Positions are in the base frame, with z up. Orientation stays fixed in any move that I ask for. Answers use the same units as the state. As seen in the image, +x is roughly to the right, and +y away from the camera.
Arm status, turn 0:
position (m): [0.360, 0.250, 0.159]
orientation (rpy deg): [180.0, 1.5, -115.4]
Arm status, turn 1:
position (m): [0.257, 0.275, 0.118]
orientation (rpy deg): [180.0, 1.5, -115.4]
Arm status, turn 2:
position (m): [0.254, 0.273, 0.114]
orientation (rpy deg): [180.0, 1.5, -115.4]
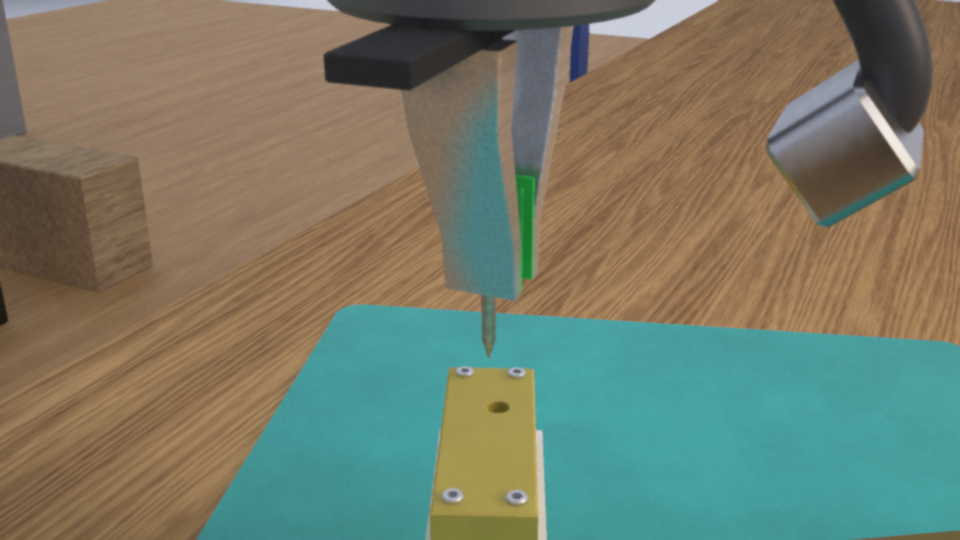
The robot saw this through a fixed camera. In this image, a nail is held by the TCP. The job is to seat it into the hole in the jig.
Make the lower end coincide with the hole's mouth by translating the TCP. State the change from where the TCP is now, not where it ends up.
[0.003, 0.005, -0.020]
